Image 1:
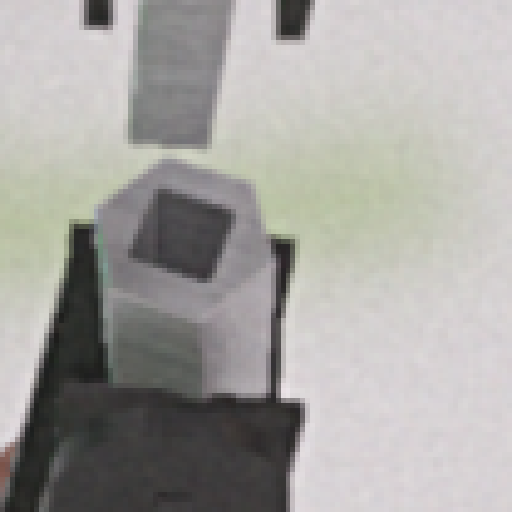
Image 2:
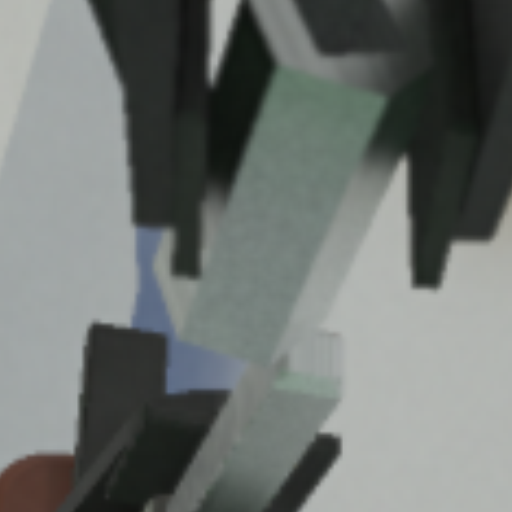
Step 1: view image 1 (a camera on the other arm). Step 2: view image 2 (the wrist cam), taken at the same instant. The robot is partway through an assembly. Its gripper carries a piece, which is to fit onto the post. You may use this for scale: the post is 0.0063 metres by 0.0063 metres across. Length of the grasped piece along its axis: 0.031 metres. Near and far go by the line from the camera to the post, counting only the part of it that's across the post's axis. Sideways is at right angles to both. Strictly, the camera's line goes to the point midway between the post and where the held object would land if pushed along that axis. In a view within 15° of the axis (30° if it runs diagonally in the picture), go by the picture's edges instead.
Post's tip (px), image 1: (168, 118)
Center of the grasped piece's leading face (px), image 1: (182, 234)
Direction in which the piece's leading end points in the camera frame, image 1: [-0.09, -0.58, -0.81]
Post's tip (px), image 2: (311, 353)
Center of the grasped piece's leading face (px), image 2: (237, 295)
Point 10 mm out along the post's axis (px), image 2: (350, 291)
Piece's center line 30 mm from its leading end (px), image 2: (342, 31)
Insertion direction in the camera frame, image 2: [-0.22, 0.56, 0.80]
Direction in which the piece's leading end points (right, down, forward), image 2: [-0.18, 0.64, 0.75]
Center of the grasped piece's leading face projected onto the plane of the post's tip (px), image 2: (224, 321)
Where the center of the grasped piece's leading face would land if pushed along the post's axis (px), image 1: (186, 209)
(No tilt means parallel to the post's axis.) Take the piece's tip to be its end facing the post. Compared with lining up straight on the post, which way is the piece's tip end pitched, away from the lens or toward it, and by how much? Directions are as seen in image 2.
Toward the lens, 4°
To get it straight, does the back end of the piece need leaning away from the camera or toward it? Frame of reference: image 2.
Toward the camera
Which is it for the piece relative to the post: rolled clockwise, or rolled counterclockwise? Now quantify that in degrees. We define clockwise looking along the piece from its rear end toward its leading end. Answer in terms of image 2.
Counterclockwise, 18°
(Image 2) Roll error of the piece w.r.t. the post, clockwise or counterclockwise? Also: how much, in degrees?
Counterclockwise, 18°
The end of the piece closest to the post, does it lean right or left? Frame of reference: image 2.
It leans right.
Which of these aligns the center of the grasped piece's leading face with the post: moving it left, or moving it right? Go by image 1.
Left
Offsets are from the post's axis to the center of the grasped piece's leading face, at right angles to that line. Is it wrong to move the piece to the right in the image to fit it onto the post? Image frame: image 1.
Yes
